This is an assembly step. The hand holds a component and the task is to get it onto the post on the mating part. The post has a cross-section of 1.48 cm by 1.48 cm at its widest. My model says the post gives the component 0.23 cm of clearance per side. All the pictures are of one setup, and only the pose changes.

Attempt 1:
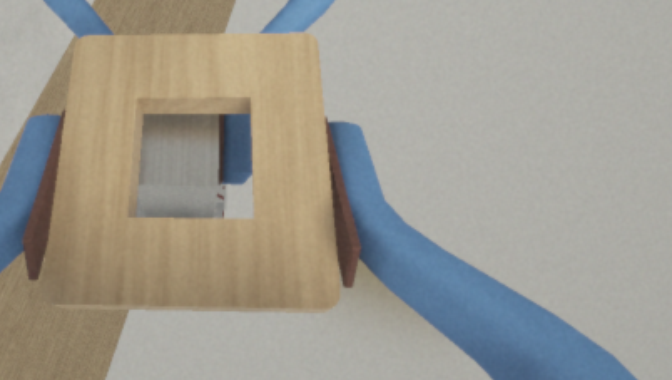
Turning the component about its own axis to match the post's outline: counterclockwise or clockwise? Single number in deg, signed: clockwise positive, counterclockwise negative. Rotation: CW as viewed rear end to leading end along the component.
0
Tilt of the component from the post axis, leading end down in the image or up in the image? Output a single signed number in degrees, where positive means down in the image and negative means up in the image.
2

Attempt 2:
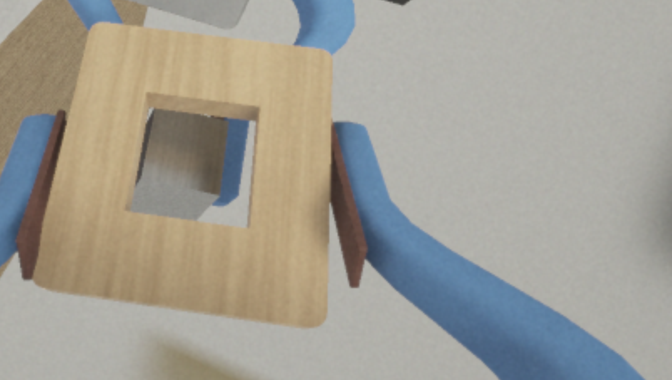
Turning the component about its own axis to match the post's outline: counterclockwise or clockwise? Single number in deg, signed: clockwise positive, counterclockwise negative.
2
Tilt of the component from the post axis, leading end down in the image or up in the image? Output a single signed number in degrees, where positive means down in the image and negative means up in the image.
-6
